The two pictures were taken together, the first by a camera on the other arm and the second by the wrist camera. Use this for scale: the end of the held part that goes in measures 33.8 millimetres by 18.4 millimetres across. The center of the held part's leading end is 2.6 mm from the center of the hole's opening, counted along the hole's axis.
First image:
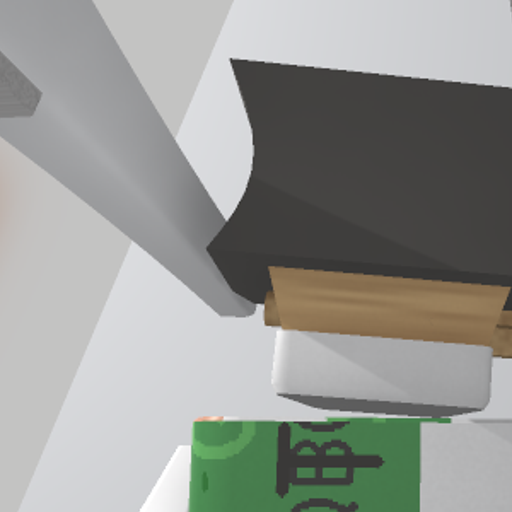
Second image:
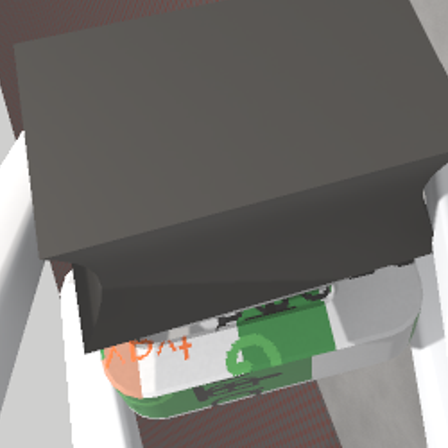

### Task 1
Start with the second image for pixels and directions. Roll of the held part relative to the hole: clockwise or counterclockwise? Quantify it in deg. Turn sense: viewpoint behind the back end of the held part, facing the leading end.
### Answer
4 degrees counterclockwise

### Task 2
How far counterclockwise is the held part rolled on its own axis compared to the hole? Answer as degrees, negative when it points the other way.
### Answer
4

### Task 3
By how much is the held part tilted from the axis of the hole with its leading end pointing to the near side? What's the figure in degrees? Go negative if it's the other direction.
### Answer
3

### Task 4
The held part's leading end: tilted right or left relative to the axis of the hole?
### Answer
Left
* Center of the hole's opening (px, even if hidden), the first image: (354, 423)
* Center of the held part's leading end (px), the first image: (380, 407)
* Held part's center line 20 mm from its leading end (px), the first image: (389, 289)
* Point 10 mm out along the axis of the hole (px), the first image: (355, 362)
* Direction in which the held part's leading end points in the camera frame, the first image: [-0.07, 0.98, -0.18]
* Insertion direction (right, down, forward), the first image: [-0.01, 0.99, -0.13]
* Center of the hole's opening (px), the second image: (226, 267)
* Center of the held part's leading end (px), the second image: (249, 257)
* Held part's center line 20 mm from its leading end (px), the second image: (246, 202)
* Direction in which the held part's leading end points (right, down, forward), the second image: [-0.04, 0.64, 0.76]
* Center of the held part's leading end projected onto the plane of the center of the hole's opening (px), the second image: (250, 263)
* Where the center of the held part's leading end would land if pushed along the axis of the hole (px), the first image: (380, 423)

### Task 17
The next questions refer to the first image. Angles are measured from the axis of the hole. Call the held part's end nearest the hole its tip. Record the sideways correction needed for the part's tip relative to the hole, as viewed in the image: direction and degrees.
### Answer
Right, 3°

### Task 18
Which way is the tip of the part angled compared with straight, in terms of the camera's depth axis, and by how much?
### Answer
Toward the camera, 3°

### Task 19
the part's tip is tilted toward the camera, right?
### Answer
yes
